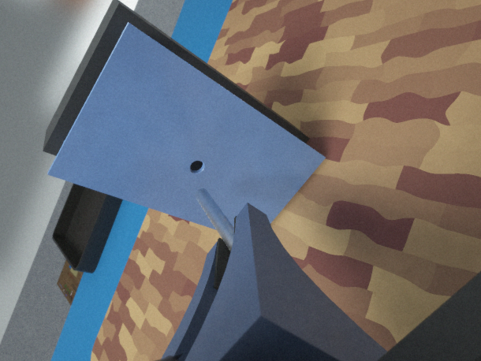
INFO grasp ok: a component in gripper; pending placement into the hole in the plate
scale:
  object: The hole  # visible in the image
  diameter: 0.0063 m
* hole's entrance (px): [197, 167]
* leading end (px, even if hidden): [200, 193]
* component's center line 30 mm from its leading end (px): [228, 233]
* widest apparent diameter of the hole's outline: 14 px
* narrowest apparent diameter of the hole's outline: 11 px
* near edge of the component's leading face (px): [198, 189]
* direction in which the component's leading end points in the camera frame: [-0.40, -0.46, 0.79]
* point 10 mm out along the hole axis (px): [203, 179]
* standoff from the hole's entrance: 10.6 mm
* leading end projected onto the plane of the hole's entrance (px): [194, 180]
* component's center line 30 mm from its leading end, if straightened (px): [224, 240]
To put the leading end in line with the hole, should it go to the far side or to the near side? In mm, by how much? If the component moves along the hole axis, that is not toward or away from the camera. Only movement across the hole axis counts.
near side, 5.9 mm
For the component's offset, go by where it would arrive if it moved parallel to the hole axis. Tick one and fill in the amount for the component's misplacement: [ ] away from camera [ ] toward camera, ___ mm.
Away from camera, 5.9 mm
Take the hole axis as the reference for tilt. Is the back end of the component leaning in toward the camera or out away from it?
toward
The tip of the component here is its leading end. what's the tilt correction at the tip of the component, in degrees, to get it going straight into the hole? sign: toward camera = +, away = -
+4.2°
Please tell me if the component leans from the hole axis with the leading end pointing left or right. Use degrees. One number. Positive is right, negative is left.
-4.6
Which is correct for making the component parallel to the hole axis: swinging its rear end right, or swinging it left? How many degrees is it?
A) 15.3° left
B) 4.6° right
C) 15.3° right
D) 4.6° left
D
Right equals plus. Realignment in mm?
4.1 mm
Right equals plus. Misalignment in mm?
-4.1 mm
